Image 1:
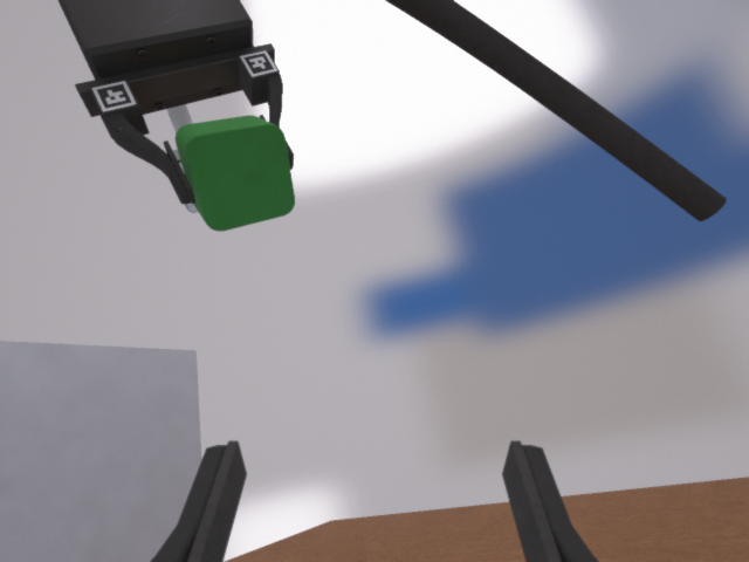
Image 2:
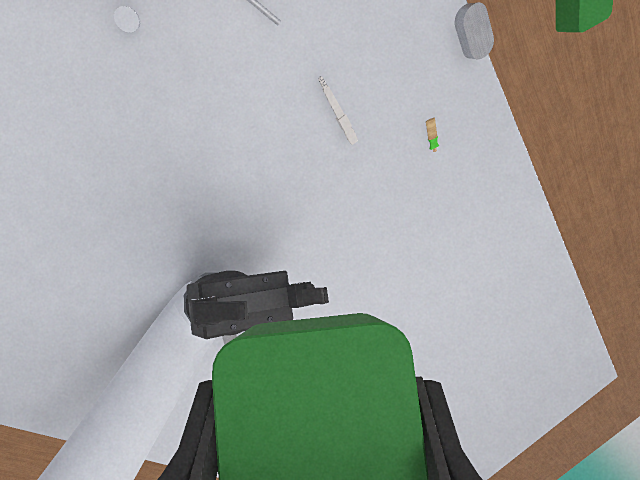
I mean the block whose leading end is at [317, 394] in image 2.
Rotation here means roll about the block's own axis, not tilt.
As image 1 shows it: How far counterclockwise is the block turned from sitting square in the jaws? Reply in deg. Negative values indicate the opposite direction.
-6
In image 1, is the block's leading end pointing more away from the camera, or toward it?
Toward
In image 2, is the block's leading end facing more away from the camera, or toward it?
Away
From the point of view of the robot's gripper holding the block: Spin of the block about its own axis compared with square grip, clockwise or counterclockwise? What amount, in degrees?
6° counterclockwise
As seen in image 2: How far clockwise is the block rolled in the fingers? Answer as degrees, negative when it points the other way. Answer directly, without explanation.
-6
